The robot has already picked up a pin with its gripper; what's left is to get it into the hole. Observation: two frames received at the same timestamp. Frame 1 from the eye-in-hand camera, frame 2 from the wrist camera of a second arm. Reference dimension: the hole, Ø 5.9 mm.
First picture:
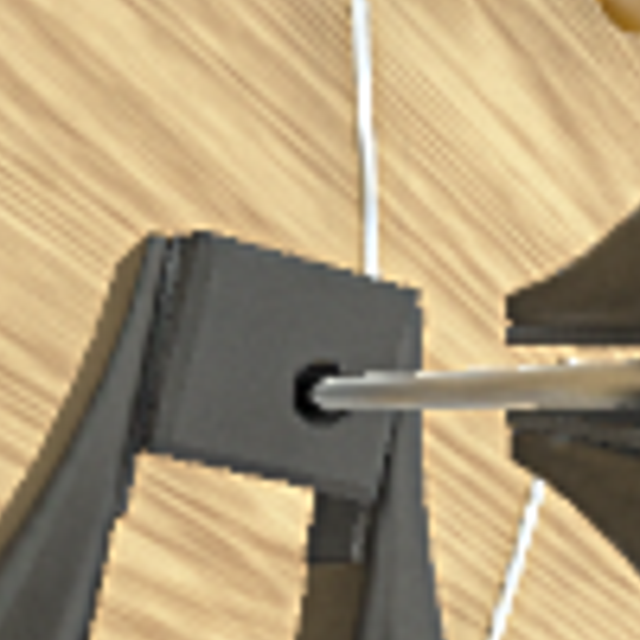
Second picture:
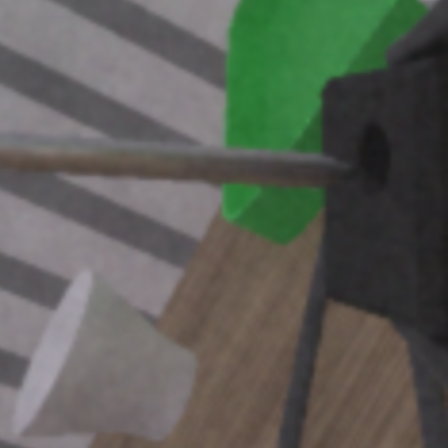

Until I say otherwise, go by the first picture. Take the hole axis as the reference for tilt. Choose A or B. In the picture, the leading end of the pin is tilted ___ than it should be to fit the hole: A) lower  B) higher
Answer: A
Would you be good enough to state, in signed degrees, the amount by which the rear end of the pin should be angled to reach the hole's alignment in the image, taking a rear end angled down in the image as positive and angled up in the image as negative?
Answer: +2°
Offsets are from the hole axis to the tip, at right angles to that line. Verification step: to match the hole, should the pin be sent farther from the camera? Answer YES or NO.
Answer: YES
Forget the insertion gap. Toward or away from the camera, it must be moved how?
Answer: Away from the camera
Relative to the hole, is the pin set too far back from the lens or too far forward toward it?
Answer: Too far forward toward the lens, 1.3 mm.
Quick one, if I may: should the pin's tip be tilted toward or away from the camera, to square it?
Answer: Away
